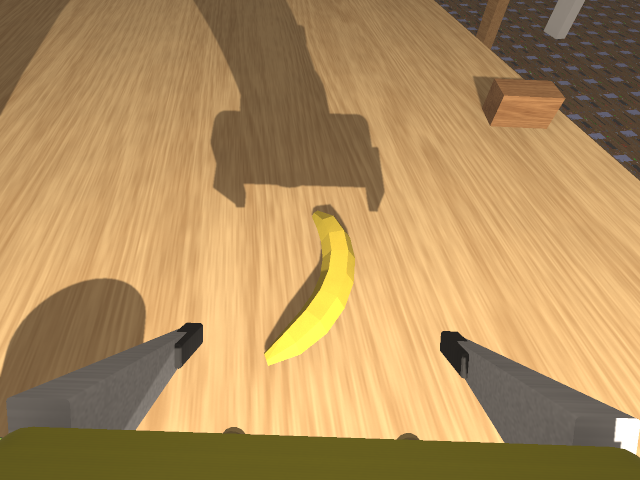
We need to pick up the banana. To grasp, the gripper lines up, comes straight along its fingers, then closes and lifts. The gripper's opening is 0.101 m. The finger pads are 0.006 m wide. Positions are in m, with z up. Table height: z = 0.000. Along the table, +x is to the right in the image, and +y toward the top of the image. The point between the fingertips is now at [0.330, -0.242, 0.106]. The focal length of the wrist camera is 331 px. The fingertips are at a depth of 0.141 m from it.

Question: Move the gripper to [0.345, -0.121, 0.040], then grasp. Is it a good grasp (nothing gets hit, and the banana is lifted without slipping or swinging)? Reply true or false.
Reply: false

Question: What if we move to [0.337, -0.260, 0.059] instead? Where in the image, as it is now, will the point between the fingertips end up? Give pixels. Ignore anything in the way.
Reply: [332, 408]

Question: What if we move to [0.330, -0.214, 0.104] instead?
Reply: [321, 283]

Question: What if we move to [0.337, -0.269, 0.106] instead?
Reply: [337, 406]

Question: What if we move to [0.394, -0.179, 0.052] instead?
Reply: [413, 280]

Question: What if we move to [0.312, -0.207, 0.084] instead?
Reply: [285, 291]

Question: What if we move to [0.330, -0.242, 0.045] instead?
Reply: [319, 380]

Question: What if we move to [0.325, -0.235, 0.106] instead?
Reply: [308, 323]

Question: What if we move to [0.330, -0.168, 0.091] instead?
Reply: [320, 229]
